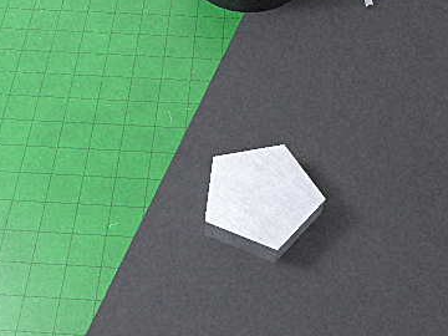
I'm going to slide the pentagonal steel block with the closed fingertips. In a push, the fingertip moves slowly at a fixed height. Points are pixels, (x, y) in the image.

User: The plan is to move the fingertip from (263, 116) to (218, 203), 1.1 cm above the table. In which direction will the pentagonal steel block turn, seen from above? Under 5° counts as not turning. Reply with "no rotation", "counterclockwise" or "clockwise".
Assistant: counterclockwise
